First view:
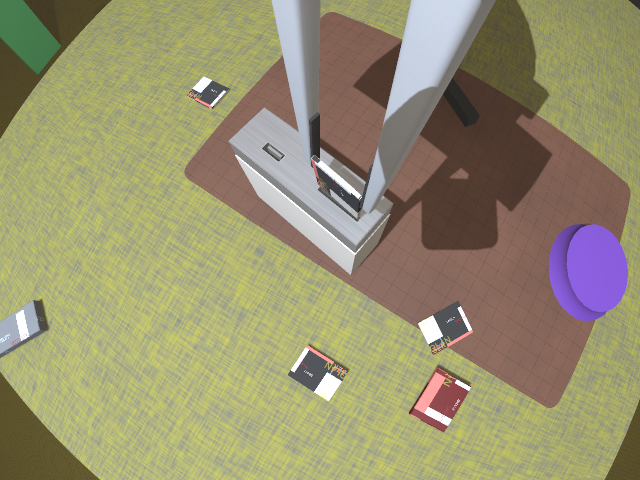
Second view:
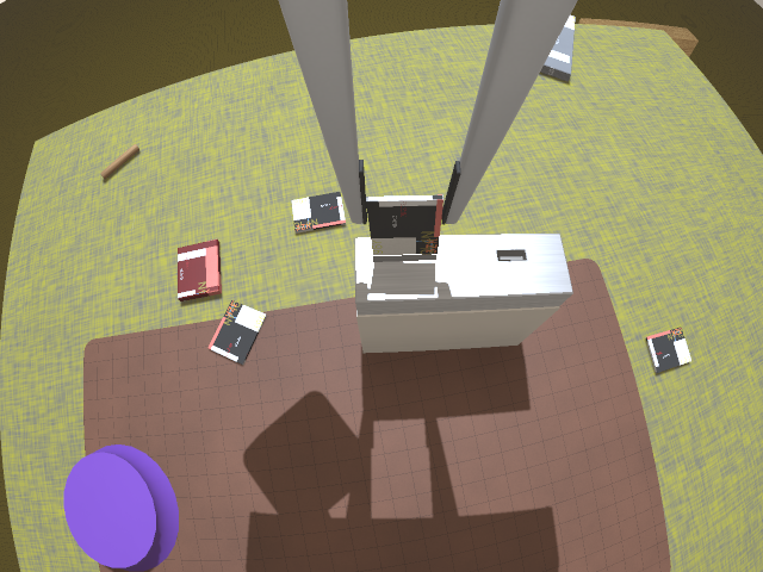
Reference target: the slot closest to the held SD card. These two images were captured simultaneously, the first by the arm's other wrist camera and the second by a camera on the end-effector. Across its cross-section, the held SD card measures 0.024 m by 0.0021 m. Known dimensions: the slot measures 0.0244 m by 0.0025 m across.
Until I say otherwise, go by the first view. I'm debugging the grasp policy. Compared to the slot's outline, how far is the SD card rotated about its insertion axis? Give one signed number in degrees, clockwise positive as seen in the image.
2°

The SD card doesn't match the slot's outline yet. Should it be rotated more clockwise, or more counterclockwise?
It should be rotated more counterclockwise.

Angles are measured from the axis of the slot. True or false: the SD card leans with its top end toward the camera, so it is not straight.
True

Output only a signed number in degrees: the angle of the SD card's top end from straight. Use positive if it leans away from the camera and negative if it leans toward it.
-6

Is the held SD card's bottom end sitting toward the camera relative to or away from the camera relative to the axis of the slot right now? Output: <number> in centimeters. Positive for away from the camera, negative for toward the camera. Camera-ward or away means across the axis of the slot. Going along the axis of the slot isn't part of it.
0.01

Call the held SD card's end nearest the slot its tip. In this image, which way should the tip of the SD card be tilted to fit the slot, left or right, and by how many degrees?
Left, 2 degrees

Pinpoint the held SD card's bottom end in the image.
(338, 199)

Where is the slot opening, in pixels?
(338, 203)

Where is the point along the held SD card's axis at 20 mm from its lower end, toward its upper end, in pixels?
(337, 186)

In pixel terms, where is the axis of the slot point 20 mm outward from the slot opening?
(338, 186)

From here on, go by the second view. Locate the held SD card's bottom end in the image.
(405, 252)

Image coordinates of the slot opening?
(404, 258)

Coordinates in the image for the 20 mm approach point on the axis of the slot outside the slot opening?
(407, 232)

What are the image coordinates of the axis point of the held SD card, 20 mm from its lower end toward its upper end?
(404, 220)

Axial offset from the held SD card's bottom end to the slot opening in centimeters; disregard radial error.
0.50 cm

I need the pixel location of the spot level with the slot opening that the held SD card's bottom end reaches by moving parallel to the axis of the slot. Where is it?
(404, 258)

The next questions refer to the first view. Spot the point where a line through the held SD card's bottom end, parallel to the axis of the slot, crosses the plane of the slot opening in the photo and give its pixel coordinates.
(338, 203)
